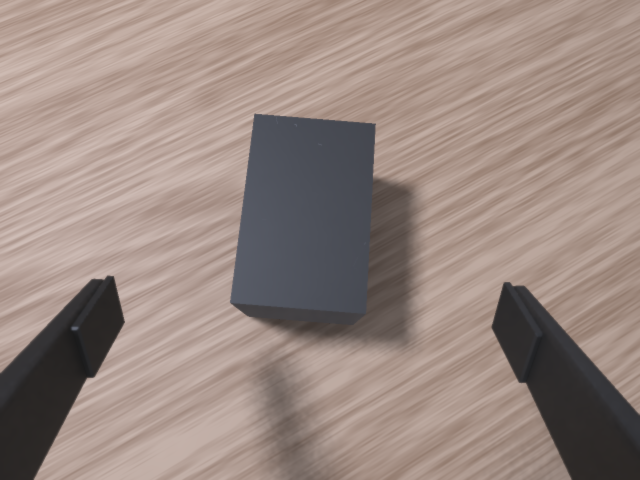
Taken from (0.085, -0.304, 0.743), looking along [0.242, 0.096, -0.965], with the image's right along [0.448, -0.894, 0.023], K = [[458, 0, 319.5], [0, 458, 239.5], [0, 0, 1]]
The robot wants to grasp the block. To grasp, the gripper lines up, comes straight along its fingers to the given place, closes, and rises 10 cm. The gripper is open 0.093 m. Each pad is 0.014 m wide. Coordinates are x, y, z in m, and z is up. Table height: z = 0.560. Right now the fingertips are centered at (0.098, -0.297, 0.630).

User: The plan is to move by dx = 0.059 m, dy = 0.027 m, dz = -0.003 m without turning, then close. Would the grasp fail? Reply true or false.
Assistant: true

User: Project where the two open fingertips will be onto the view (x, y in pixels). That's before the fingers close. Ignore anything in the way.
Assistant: (156, 75) and (477, 83)
